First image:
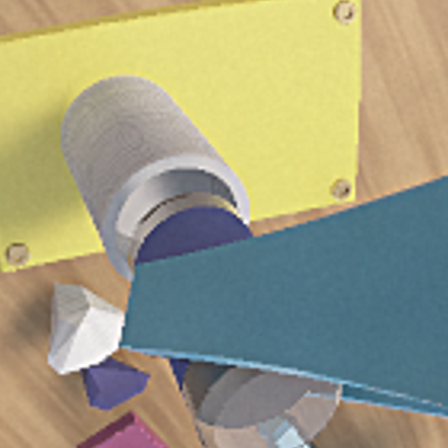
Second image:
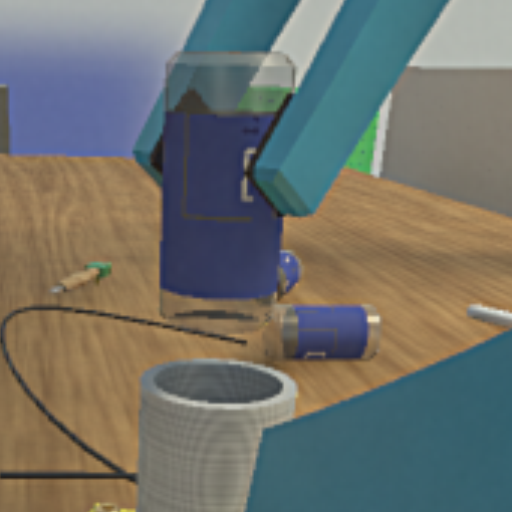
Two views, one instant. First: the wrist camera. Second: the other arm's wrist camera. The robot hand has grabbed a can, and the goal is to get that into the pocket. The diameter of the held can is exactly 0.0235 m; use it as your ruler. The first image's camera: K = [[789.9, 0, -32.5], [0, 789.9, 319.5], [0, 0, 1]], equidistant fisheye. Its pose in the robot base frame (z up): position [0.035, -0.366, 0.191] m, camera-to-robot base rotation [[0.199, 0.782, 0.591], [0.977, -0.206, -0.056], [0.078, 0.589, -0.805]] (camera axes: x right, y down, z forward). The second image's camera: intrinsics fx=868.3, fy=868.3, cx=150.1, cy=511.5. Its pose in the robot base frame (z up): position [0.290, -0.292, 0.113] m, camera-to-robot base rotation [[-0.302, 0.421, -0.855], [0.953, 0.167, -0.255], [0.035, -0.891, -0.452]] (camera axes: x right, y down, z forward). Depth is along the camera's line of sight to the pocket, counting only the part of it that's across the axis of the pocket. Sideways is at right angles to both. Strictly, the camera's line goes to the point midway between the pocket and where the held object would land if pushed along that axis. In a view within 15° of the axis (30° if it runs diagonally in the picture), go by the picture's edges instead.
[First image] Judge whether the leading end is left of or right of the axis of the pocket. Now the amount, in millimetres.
0.6 mm left

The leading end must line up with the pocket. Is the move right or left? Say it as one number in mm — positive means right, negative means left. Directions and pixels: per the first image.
0.6

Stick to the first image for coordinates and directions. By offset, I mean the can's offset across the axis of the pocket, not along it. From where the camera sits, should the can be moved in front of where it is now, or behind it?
behind

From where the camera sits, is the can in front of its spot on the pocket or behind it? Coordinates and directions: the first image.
in front
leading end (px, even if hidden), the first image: (184, 241)
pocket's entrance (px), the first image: (178, 225)
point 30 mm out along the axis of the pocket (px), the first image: (227, 310)
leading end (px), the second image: (216, 322)
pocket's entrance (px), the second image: (218, 381)
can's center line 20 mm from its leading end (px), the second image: (221, 219)
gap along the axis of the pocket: 11.4 mm
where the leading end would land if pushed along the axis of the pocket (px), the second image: (212, 375)
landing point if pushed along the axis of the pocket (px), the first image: (167, 213)
